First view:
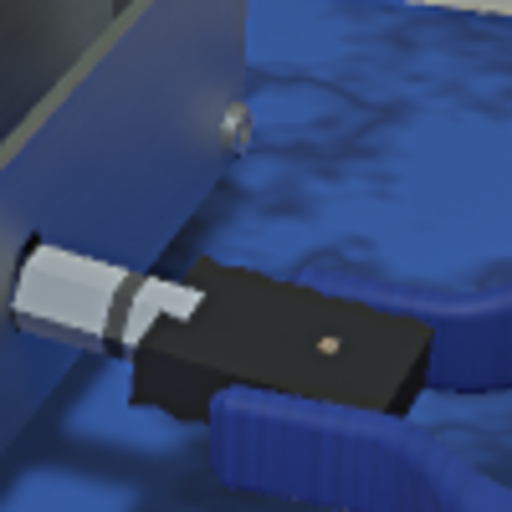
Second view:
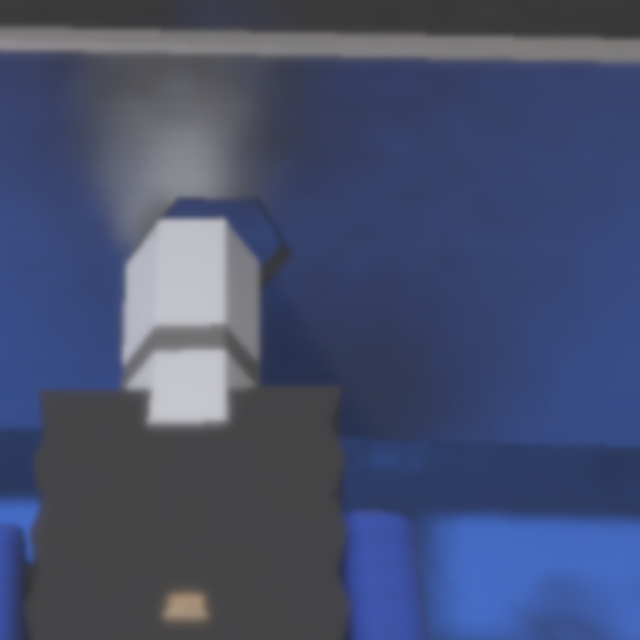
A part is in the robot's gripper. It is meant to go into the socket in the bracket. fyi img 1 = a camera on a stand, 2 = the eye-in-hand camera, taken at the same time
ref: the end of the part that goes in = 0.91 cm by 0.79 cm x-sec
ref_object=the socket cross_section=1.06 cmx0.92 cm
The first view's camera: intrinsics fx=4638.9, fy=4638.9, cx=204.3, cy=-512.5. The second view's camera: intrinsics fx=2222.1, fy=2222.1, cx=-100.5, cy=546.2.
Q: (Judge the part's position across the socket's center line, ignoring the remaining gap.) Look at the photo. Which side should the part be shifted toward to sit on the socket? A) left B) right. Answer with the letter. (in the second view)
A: B
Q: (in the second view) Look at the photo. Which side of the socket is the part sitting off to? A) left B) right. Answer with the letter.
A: A
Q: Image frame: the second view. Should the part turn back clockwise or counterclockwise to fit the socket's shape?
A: clockwise
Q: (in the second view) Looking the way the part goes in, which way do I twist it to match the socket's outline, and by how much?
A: Clockwise, 5.2°
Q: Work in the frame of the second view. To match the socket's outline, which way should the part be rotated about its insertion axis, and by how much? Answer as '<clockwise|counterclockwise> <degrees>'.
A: clockwise 5.2
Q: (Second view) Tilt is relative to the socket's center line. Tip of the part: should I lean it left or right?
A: Left.
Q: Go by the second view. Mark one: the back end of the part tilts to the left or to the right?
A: left
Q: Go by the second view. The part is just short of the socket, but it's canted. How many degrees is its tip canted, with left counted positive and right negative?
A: -2.2°
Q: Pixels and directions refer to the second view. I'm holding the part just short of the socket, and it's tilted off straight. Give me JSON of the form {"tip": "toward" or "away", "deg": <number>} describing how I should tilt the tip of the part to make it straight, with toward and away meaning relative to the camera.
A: {"tip": "away", "deg": 5.7}
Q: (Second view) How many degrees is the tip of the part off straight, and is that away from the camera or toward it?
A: 5.7°, toward the camera
